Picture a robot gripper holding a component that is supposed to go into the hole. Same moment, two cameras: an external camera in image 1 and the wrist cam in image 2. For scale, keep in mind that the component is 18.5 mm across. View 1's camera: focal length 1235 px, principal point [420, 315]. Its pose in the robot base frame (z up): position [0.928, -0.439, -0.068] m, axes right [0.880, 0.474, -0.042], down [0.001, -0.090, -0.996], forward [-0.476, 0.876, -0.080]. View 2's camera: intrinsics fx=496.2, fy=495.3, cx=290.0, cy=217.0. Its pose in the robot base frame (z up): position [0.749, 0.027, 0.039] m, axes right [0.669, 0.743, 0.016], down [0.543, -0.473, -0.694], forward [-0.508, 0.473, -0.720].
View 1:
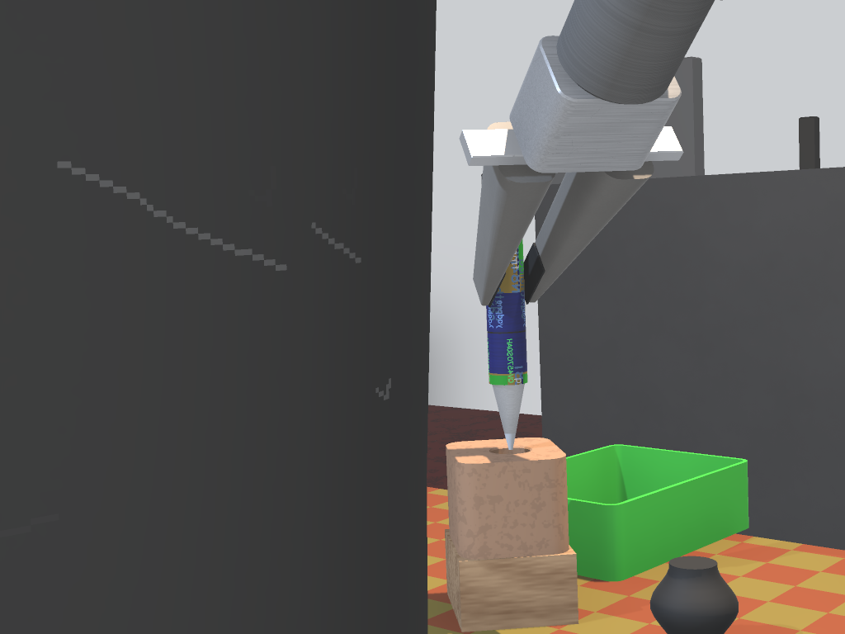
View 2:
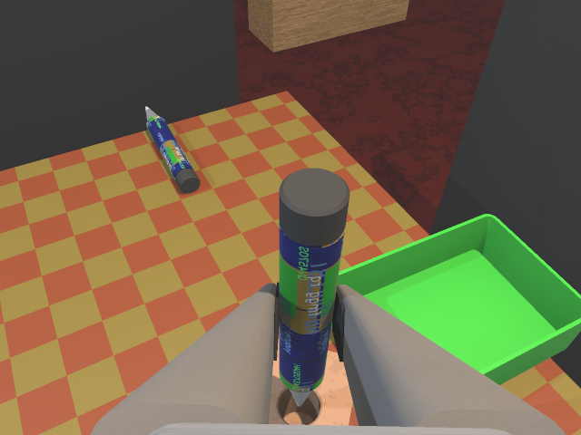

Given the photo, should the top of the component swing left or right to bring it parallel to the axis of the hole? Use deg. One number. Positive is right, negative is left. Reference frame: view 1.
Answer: 0
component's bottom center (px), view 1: [510, 449]
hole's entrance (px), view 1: [510, 449]
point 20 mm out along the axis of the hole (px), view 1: [509, 408]
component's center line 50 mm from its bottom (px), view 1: [507, 346]
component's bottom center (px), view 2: [299, 404]
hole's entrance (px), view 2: [299, 404]
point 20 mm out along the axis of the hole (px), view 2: [300, 384]
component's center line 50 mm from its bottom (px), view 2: [303, 348]
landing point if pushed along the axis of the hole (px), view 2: [299, 404]
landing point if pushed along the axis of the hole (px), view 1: [510, 450]
